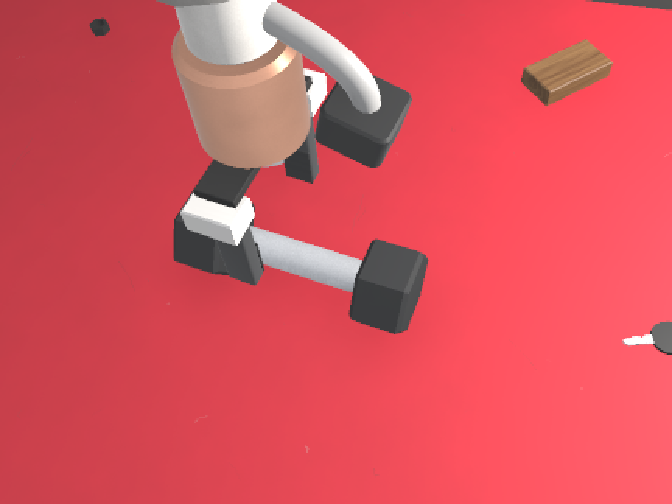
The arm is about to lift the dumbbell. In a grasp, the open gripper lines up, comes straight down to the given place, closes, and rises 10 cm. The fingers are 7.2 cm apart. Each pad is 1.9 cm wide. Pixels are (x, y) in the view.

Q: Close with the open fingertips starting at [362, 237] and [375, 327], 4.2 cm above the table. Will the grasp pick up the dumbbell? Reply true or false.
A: false
